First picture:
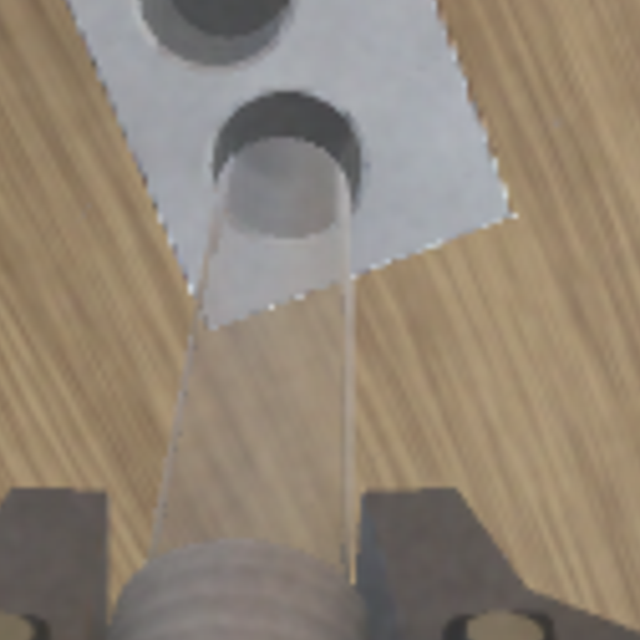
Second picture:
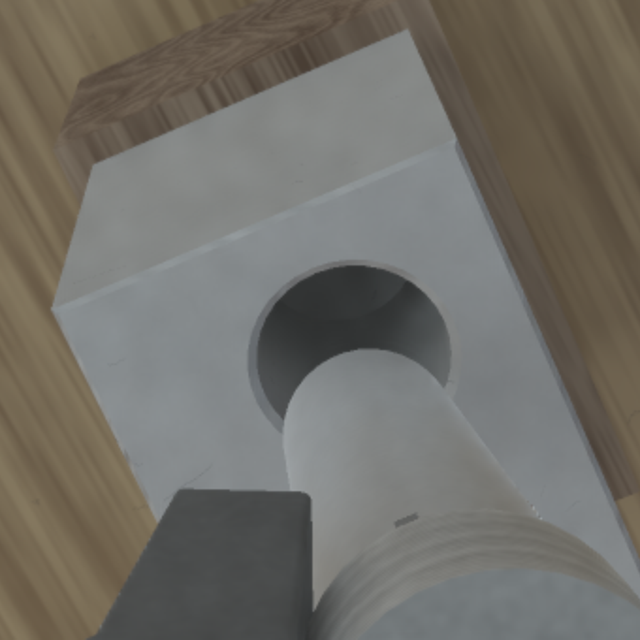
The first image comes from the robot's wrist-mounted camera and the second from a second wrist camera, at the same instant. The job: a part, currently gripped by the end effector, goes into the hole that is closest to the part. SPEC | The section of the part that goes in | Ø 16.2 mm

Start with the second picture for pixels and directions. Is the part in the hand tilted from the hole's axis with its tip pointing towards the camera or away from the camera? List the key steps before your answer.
If it were straight, the part would be seen about 25° from end-on
It's seen about 12° from end-on
Its back end leans 25 - 12 = 13° towards the camera, so its tip points away from the camera
So: Away

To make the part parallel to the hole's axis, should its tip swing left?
No

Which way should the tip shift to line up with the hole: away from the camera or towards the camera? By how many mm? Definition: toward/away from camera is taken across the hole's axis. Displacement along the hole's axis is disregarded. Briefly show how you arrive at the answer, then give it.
Tip at (369,434), hole at (354,361)
Gap along the axis ≈ 17.0 mm
Pushed straight in, it lands at (357,362)
Its miss has a component of 2.1 px away from the camera
Scale that way ≈ 9.1 px/mm
Offset = 2.1 / 9.1 = 0.2 mm
So: 0.2 mm towards
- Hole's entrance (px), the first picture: (286,167)
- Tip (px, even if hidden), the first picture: (282,195)
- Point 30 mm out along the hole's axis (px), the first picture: (283,223)
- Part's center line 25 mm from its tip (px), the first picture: (273,306)
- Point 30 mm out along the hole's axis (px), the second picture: (376,497)
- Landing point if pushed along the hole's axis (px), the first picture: (284,166)

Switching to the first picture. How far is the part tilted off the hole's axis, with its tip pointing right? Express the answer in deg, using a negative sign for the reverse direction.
0
